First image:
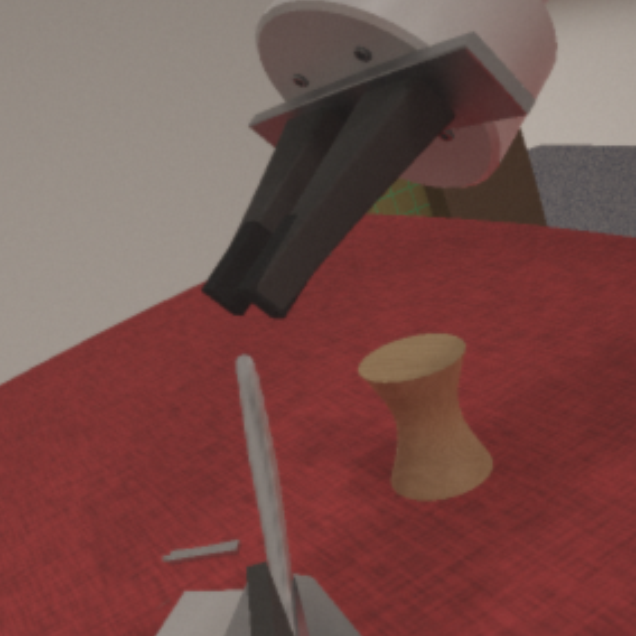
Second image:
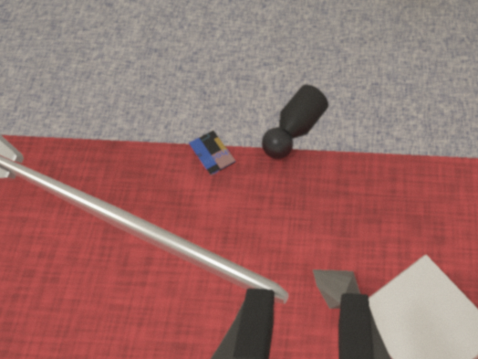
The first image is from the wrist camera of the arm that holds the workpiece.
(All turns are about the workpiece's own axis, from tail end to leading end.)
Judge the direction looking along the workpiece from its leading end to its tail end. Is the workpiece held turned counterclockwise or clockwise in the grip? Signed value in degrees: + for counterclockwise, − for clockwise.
-23

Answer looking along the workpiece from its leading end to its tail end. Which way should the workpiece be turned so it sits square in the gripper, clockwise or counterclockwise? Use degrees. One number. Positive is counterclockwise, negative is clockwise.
23

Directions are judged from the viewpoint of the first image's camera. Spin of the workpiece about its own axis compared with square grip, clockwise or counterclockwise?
Counterclockwise
